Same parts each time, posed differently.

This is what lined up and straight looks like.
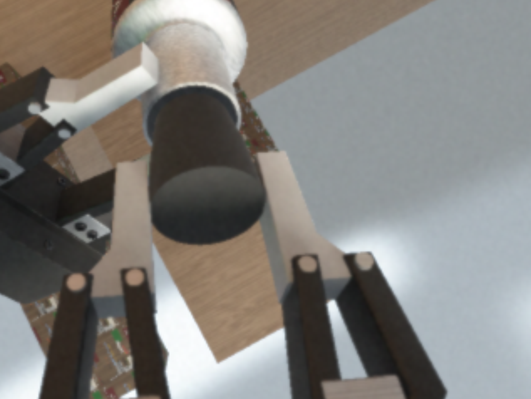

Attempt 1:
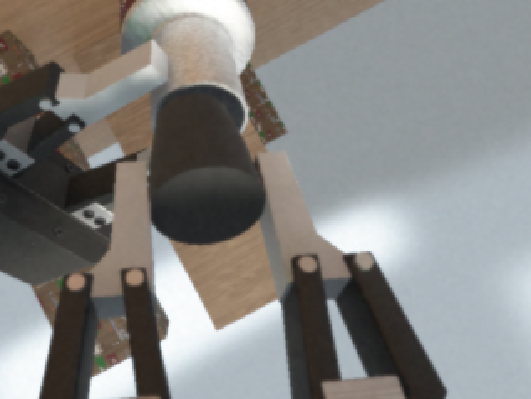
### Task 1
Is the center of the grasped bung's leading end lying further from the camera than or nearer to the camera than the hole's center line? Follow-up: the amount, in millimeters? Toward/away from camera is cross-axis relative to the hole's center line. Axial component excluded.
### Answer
2.1 mm nearer
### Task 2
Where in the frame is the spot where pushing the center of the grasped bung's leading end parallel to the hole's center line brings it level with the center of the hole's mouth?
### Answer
(191, 118)

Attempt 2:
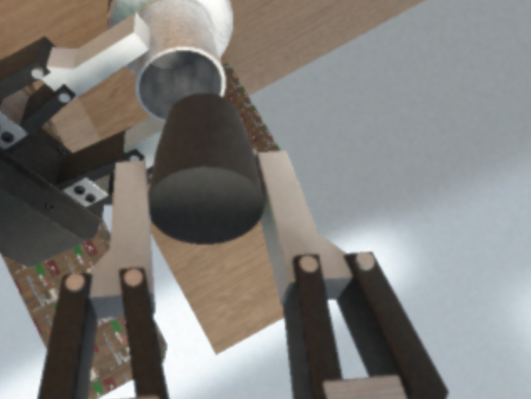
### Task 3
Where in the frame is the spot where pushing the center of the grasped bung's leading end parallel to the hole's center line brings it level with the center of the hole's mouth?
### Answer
(195, 86)

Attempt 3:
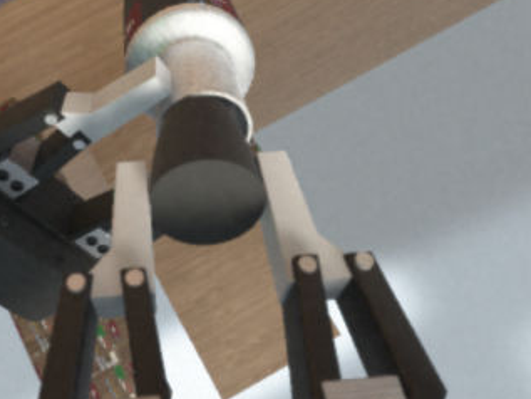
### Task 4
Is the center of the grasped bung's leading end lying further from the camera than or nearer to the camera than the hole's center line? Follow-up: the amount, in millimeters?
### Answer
4.0 mm nearer
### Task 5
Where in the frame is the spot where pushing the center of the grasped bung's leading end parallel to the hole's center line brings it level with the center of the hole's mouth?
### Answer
(197, 126)

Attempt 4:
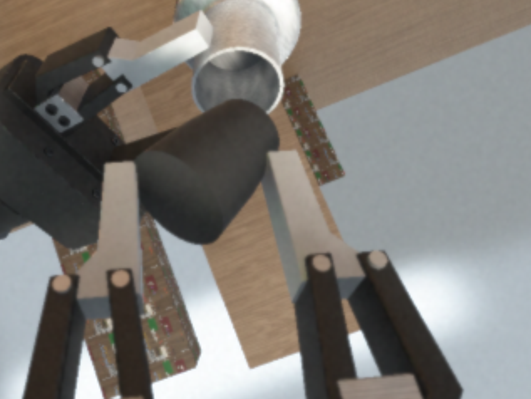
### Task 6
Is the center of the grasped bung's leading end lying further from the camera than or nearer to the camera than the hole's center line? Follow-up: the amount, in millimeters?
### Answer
1.2 mm further
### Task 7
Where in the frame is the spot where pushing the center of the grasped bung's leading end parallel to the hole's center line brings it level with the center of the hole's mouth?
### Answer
(243, 91)

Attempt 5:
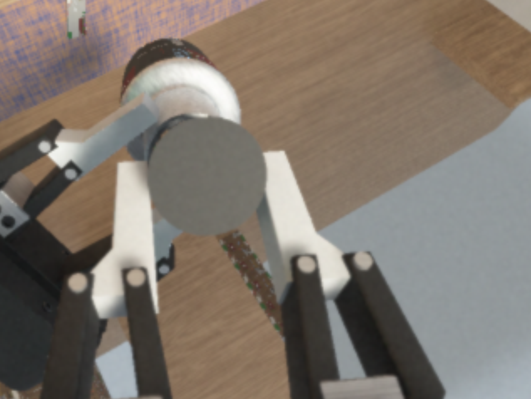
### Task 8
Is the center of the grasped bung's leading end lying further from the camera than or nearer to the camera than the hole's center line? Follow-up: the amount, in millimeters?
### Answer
0.0 mm
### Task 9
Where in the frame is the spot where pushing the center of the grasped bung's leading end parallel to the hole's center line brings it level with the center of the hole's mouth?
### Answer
(190, 158)

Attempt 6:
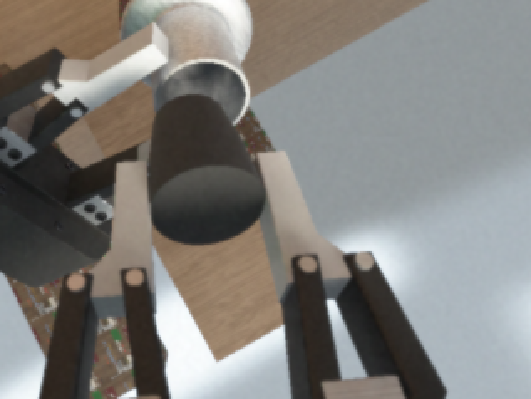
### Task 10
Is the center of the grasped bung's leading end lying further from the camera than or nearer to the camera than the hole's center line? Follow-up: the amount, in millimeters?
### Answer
2.0 mm further
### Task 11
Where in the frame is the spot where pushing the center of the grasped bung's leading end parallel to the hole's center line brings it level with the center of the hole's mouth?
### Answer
(186, 109)

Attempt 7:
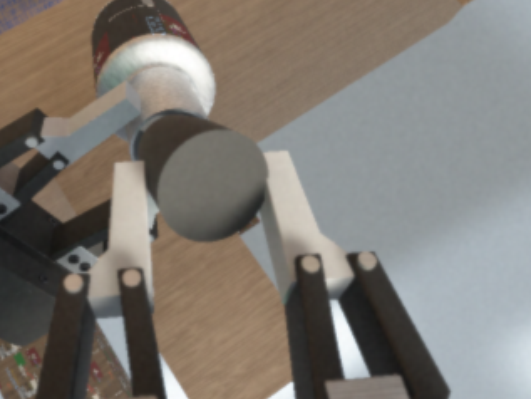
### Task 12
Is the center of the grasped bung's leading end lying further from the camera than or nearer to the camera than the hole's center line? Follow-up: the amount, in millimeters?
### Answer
8.5 mm nearer
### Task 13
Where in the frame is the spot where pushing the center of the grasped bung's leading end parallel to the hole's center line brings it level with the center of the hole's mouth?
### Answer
(167, 131)
